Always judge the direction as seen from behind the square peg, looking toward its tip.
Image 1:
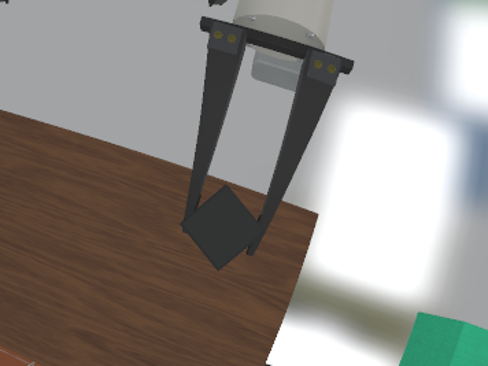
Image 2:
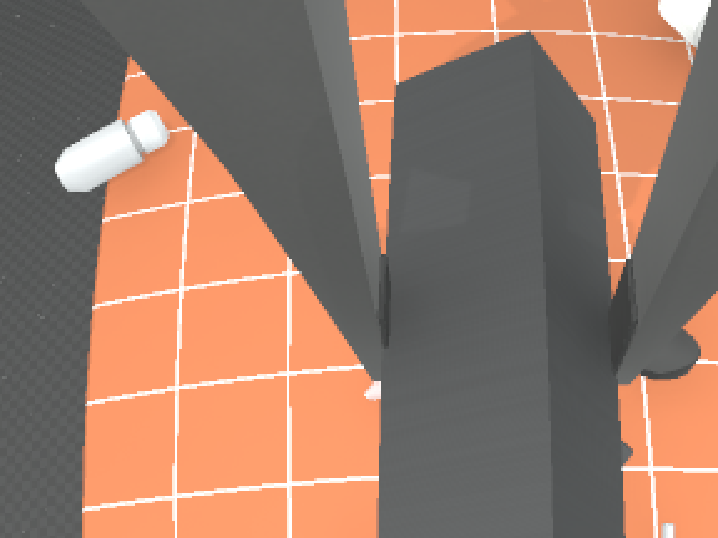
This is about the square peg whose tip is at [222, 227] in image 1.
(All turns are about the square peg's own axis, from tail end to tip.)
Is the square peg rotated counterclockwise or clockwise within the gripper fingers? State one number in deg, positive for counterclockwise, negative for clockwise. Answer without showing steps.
31.2
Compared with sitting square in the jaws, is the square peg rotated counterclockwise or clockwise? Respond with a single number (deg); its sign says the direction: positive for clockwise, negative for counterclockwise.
-31.2
